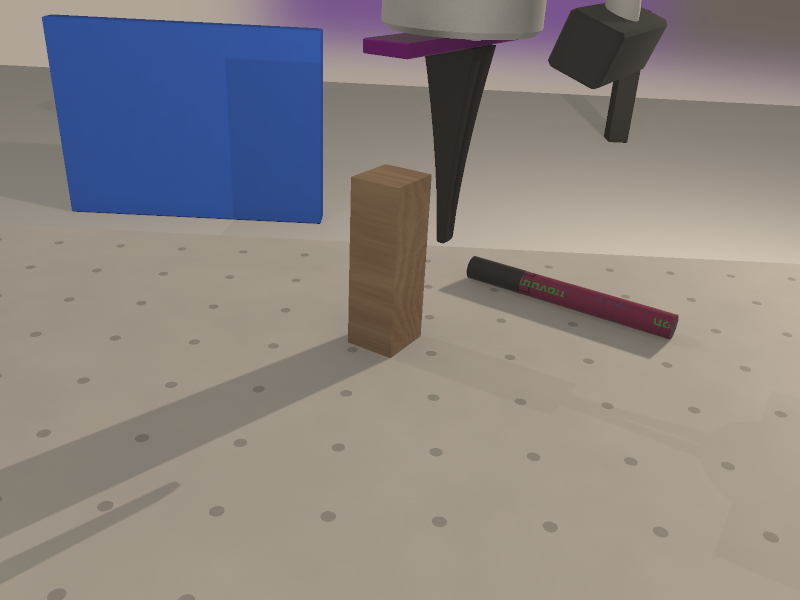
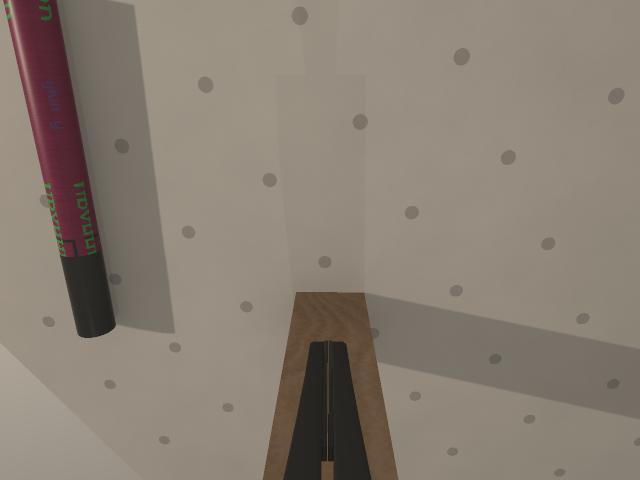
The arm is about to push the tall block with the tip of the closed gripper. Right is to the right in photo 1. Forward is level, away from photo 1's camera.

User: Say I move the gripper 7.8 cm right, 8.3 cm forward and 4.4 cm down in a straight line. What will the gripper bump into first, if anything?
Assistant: Nothing
